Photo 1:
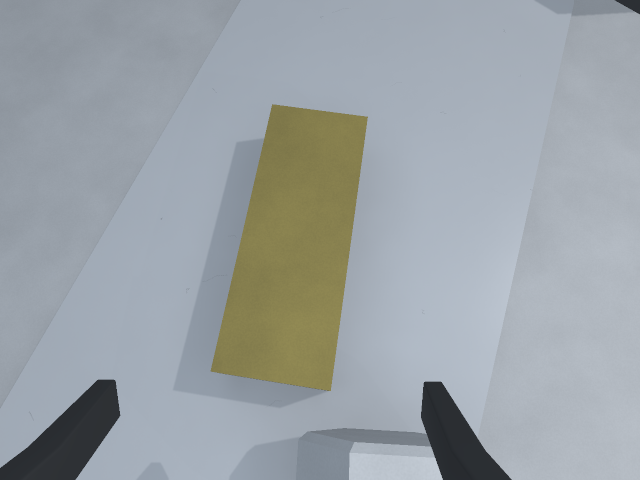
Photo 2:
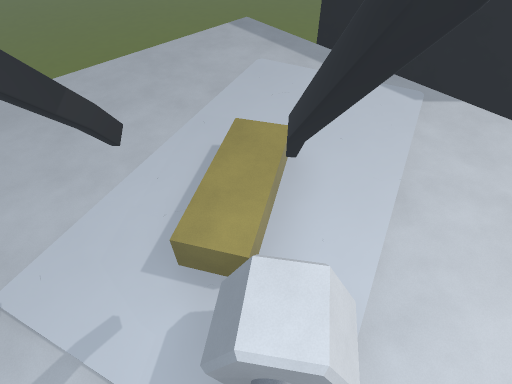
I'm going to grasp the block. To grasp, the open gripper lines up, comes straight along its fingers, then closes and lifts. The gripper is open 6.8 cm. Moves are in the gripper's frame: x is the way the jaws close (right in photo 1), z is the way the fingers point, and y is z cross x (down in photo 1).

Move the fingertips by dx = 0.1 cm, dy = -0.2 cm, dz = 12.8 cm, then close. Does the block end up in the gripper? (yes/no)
yes
